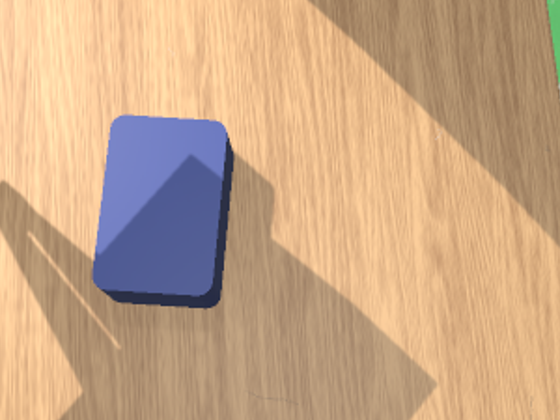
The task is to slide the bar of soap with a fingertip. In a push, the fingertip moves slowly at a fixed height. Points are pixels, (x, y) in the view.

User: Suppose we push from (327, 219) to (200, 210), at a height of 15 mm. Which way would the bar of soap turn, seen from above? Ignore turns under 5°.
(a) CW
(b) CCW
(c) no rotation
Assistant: c
